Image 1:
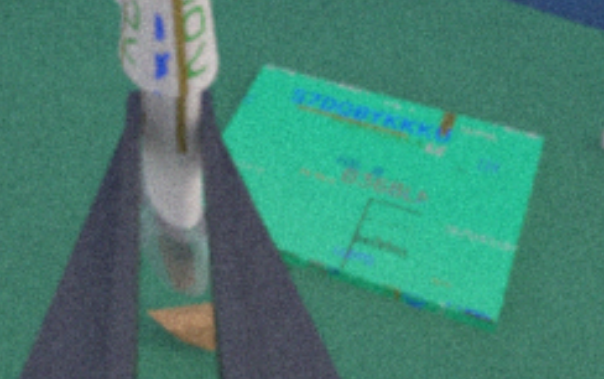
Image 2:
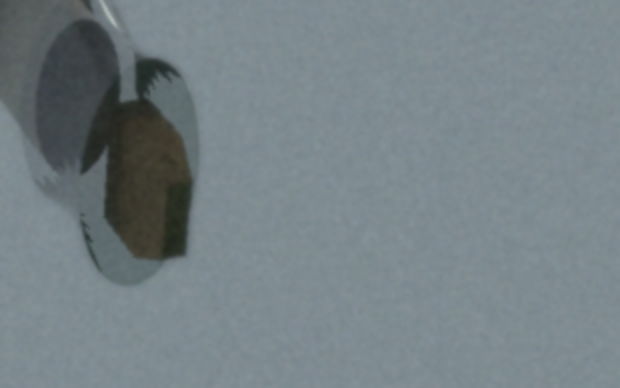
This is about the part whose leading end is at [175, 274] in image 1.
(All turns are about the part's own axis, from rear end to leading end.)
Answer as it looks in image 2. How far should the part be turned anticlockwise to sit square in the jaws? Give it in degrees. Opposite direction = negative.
19

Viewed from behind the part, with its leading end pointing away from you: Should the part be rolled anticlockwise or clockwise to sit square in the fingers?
clockwise

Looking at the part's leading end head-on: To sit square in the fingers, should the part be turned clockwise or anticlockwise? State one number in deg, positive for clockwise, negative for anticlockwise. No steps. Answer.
-19

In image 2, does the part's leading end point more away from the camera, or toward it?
toward

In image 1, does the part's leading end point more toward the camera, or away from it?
away
